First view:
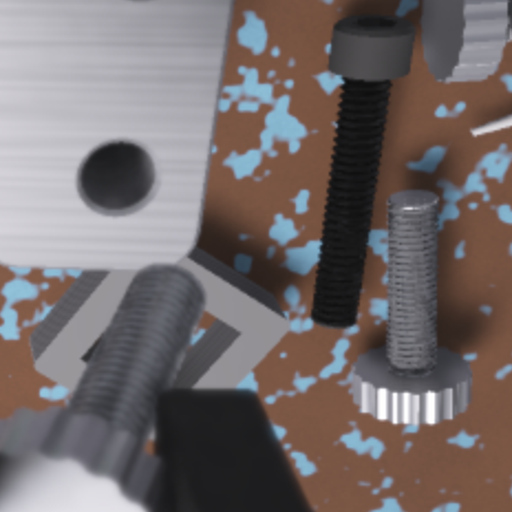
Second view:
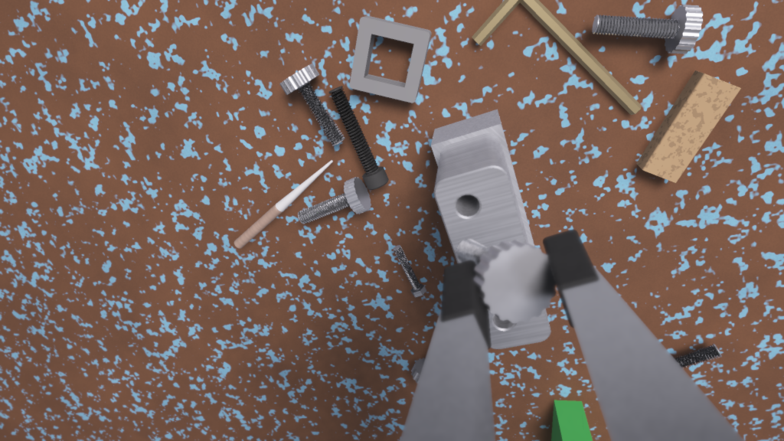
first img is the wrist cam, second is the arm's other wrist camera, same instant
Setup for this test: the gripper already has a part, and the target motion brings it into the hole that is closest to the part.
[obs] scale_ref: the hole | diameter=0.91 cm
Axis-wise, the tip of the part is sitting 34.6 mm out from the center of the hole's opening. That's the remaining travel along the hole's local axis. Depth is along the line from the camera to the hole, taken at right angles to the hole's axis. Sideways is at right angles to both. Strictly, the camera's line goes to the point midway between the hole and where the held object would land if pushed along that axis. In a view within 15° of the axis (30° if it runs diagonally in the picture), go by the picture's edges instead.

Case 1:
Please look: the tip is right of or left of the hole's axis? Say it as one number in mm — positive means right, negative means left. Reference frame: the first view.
0
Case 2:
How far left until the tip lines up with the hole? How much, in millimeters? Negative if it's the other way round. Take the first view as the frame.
0
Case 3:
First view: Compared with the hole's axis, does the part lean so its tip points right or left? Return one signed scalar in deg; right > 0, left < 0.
25
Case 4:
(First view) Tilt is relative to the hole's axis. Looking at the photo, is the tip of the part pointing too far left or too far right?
It's pointing too far right.
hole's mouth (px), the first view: (118, 178)
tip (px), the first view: (168, 294)
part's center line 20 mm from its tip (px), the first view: (114, 407)
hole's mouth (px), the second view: (467, 206)
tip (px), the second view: (467, 250)
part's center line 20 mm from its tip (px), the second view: (490, 265)
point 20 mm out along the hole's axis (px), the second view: (467, 229)
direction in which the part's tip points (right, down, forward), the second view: [-0.17, -0.14, 0.98]
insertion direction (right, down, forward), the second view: [0.14, -0.43, 0.89]
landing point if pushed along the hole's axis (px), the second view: (467, 206)
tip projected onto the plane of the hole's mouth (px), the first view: (119, 177)
